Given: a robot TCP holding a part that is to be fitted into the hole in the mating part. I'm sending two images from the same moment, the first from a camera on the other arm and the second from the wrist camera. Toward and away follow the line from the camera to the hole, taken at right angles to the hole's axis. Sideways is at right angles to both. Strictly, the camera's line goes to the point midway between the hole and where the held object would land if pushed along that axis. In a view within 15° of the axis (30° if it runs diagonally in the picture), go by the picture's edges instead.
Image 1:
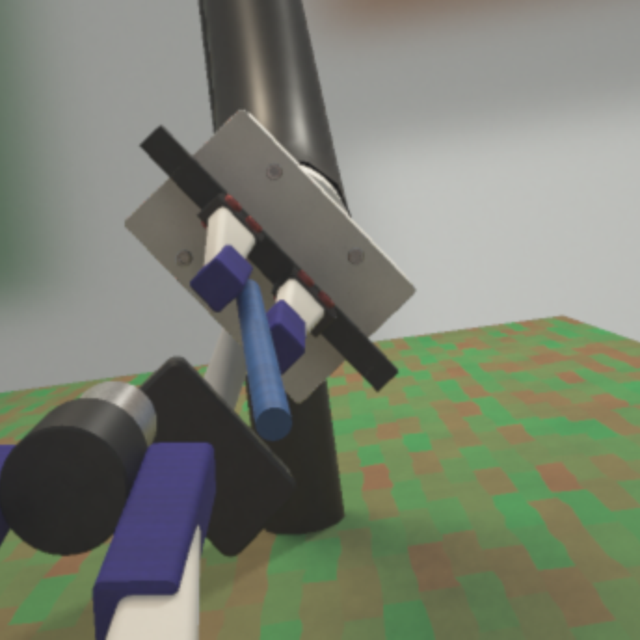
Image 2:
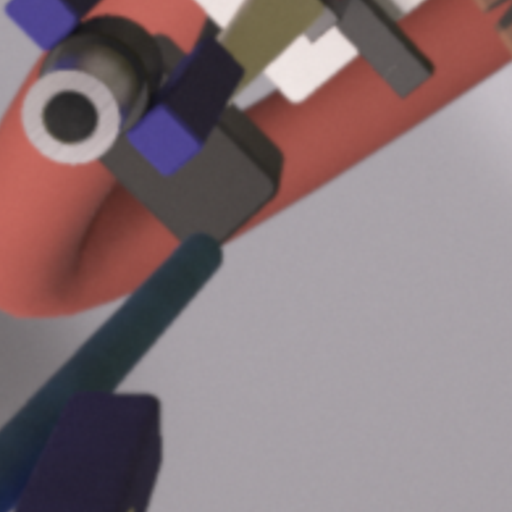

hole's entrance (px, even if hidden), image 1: (114, 423)
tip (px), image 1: (273, 423)
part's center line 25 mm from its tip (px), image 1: (260, 355)
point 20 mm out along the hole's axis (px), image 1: (144, 383)
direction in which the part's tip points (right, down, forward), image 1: [0.14, 0.20, -0.97]
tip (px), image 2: (202, 253)
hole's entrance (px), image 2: (70, 117)
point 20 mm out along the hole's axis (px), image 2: (26, 174)
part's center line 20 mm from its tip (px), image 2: (131, 331)
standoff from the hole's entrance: 8.9 mm
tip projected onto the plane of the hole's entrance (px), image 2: (211, 224)
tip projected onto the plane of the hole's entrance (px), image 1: (269, 444)
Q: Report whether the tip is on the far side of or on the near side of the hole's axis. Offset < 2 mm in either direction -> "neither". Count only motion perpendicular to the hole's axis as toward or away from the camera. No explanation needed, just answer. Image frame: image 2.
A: far side
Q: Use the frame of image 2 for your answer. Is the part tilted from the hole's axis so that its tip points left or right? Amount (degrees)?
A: right, 11°
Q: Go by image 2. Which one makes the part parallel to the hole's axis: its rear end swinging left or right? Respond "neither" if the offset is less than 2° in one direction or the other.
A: right
